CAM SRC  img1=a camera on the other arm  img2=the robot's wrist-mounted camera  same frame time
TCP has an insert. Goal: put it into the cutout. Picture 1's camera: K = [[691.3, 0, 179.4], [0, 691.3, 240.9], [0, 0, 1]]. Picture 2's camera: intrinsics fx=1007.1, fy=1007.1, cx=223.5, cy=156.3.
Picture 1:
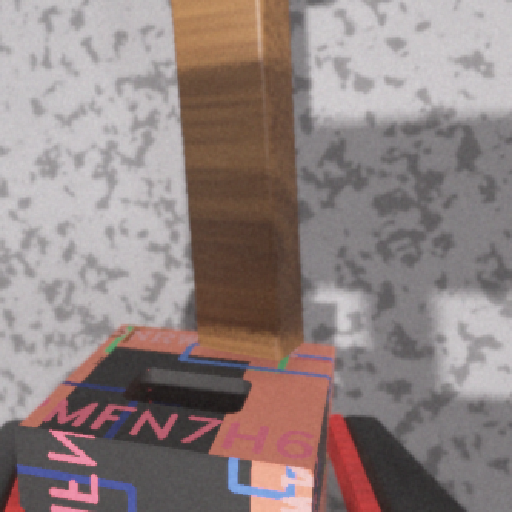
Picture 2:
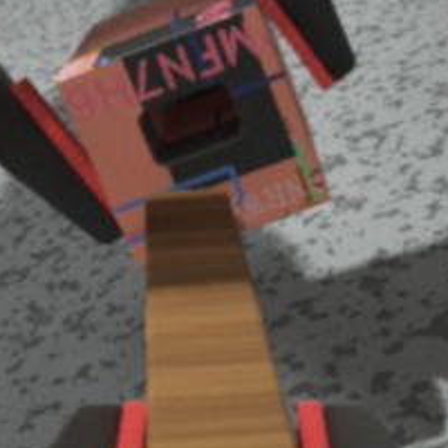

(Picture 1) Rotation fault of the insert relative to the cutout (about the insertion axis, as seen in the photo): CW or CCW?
CW
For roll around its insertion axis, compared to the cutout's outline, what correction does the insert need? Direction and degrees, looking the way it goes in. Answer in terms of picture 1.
Counterclockwise 19°
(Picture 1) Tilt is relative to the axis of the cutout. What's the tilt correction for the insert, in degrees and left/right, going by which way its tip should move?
5° left
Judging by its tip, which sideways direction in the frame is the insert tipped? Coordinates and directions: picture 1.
Right
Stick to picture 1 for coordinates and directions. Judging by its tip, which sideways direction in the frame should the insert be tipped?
Left
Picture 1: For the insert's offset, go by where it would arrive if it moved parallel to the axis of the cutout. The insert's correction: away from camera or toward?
Toward the camera.
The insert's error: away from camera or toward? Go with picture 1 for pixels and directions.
Away from the camera.
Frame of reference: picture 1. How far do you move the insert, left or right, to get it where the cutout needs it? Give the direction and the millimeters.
8.6 mm left
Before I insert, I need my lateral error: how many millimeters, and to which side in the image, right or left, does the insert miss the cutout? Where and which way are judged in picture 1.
8.6 mm, right
